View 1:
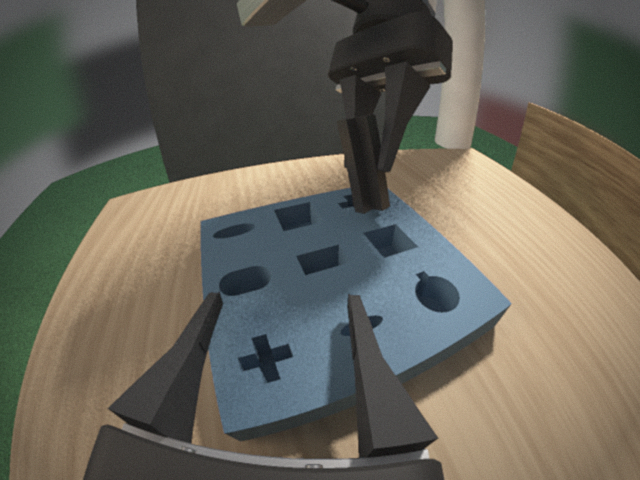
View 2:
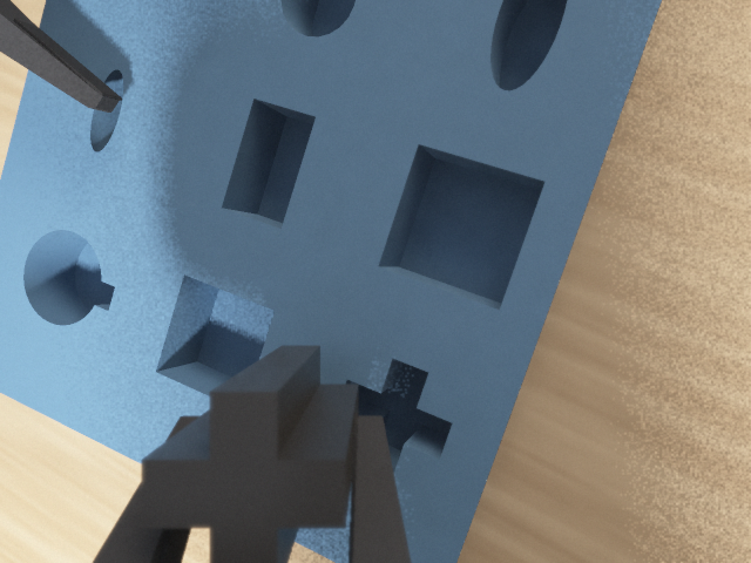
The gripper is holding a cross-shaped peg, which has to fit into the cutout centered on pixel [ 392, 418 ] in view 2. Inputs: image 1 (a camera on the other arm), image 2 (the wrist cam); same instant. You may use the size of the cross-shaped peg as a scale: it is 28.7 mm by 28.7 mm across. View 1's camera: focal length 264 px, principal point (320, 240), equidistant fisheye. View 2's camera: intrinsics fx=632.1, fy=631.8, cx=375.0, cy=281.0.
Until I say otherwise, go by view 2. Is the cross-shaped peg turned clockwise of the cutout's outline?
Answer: No.

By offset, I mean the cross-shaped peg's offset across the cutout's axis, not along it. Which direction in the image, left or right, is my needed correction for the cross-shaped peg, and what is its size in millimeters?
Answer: Right, 21.3 mm

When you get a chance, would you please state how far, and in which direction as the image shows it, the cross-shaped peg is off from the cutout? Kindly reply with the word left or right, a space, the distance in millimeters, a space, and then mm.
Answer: left 21.3 mm

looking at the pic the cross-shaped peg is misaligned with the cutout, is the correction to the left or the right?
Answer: to the right

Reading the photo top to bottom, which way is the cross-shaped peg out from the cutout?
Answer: Toward the top

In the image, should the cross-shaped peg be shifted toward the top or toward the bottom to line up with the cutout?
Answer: Toward the bottom

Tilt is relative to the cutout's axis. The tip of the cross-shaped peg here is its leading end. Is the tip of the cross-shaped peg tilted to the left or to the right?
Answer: The tip is tilted to the left.
